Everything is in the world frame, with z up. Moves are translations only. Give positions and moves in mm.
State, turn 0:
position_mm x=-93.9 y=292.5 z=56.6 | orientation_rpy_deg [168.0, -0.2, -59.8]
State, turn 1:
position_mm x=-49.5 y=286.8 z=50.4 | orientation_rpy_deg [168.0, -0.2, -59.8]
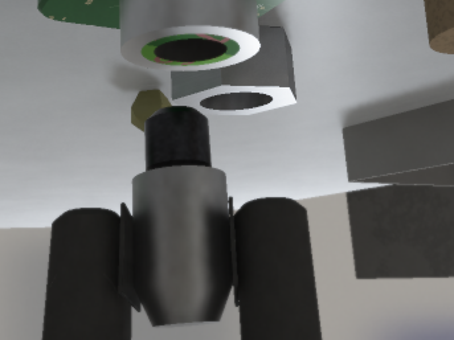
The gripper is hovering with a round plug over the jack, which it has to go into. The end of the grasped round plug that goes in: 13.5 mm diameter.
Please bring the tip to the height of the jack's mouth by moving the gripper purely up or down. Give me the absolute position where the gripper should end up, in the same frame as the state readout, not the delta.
x=-49.5 y=286.8 z=43.2
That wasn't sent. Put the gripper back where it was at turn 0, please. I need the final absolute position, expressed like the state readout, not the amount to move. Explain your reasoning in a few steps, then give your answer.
Now at x=-49.5 y=286.8 z=50.4
Move by x=-44.4 y=5.7 z=6.2
x: -49.5 - 44.4 = -93.9
y: 286.8 + 5.7 = 292.5
z: 50.4 + 6.2 = 56.6
Final answer: x=-93.9 y=292.5 z=56.6
